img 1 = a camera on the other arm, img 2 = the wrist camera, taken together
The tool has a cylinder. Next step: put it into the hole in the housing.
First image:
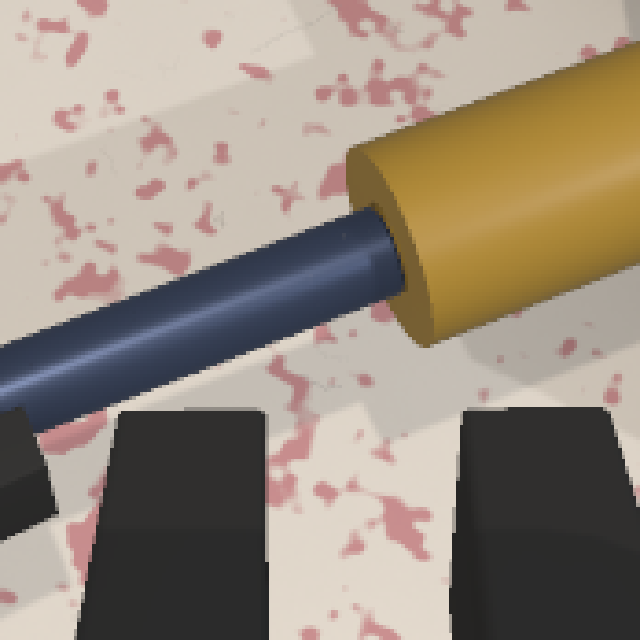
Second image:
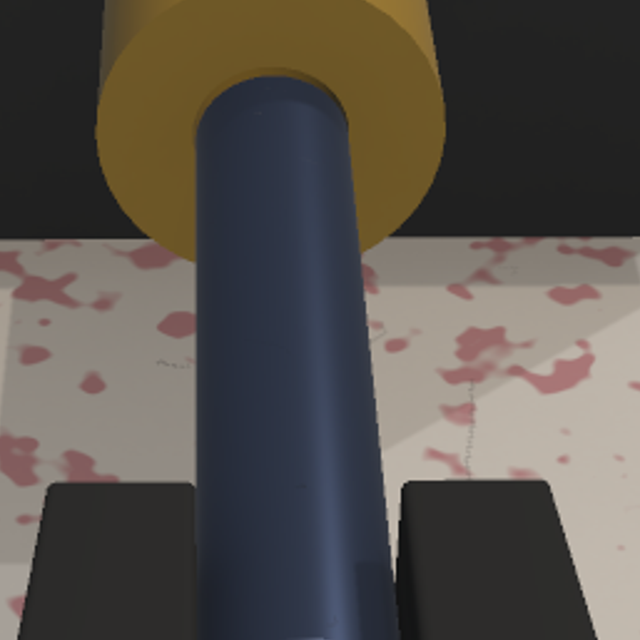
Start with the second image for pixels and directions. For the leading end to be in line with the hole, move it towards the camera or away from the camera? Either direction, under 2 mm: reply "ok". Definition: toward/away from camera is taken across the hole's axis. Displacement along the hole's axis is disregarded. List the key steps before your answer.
The second image: leading end at (271, 138), hole at (270, 135)
The first image: leading end at (386, 249), hole at (388, 247)
Let g be the gap along the axis, d the offset away from the second image's camera, and s the offset to the right in the second image
s ≈ 0.1 mm
In the second image it looks 0.2 mm out along the axis: 0.53 g + 0.85 d = 0.2
In the first image it looks 0.2 mm out along the axis: 0.97 g + 0.2 d - 0.11 s = 0.2
Solving: g = 0.2 mm, d = 0.1 mm
So: ok

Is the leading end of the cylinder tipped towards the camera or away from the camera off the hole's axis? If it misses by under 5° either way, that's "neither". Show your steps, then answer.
If it were straight, the cylinder would be seen about 32° from end-on
It's seen about 32° from end-on
Its tail end leans 32 - 32 = 0°
So: neither
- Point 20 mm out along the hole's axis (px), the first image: (213, 314)
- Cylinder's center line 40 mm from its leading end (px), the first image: (32, 384)
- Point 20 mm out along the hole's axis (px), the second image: (280, 320)
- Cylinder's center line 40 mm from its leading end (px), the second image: (293, 563)
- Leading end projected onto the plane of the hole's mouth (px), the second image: (271, 136)
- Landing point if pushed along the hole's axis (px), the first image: (388, 248)

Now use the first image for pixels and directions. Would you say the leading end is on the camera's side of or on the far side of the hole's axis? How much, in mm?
Far side, 0.1 mm

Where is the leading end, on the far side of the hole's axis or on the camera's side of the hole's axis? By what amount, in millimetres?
Far side, 0.1 mm
